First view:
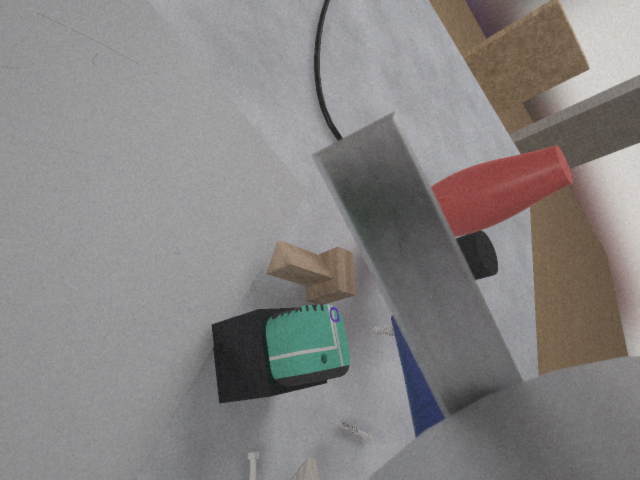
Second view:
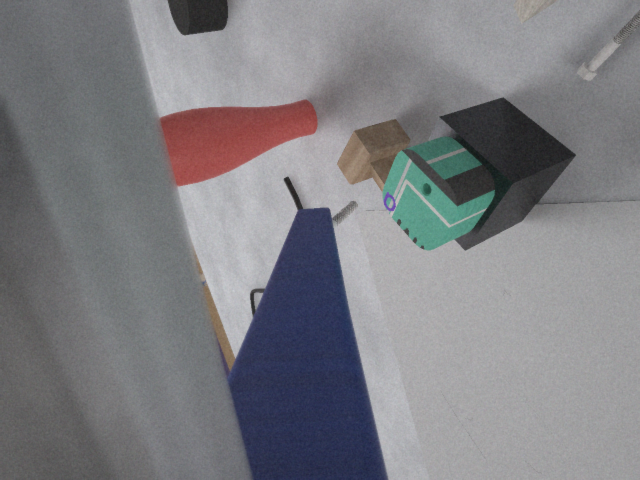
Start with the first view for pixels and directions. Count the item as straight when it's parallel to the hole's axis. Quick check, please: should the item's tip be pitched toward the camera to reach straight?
Yes
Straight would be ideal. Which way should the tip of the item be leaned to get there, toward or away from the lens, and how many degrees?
Toward the lens, 23°
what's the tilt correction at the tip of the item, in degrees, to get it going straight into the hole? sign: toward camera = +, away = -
+23°
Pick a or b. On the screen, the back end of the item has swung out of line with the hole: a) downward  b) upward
a
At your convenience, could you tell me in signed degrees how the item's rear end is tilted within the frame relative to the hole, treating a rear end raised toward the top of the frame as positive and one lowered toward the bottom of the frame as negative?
-10°
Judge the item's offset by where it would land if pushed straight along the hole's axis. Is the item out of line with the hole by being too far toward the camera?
No
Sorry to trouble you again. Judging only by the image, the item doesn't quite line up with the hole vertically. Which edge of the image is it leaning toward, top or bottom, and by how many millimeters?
Top, 6.7 mm
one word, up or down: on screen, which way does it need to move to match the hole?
down
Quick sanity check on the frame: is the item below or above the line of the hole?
Above
